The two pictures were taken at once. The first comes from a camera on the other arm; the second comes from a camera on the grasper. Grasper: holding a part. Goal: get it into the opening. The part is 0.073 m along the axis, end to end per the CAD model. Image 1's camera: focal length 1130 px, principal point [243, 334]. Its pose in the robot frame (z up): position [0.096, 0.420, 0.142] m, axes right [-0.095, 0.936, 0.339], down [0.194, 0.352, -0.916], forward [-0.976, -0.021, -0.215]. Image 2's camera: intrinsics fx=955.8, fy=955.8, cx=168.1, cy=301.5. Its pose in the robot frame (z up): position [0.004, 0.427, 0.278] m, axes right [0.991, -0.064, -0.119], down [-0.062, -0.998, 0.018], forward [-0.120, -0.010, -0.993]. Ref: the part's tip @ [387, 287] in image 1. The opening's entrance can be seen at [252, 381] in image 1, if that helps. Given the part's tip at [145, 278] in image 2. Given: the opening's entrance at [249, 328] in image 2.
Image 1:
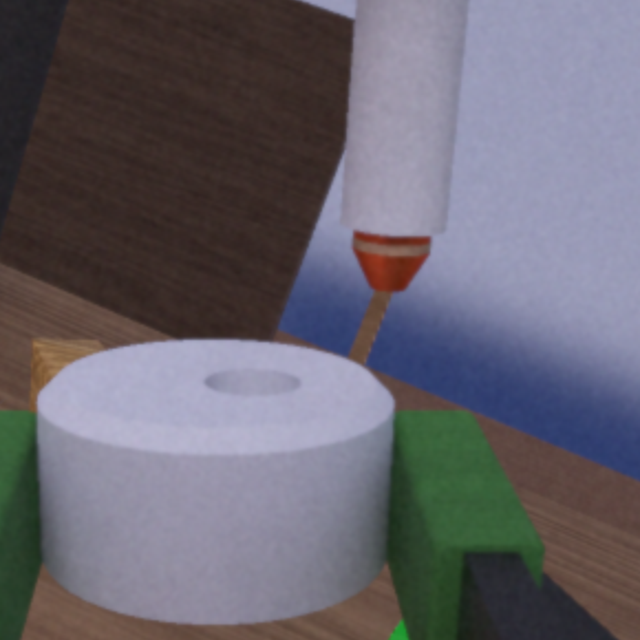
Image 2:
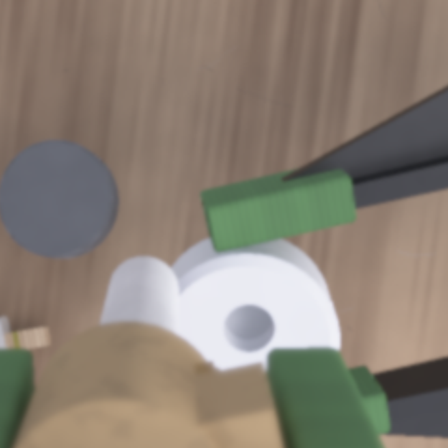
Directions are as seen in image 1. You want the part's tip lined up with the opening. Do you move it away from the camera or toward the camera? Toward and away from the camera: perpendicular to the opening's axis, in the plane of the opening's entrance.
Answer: toward

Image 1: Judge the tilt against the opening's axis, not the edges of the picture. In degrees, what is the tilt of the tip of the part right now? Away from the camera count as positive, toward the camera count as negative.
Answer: +3°

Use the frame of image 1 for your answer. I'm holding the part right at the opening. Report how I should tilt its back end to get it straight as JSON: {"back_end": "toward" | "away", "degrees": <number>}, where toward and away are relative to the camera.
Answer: {"back_end": "away", "degrees": 3}

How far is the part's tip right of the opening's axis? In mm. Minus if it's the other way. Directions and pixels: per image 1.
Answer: 12.5

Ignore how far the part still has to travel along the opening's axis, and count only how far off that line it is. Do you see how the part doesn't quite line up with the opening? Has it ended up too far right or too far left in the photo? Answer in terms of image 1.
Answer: It's ended up too far right.
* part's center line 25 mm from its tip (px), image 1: [409, 31]
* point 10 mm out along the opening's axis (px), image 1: [254, 271]
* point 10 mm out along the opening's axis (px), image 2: [250, 351]
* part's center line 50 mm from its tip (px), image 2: [130, 402]
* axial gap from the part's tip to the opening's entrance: 5.9 mm
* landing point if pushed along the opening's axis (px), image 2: [147, 267]
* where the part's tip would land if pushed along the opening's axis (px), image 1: [385, 344]

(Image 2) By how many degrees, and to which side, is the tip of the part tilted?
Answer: 2° to the left
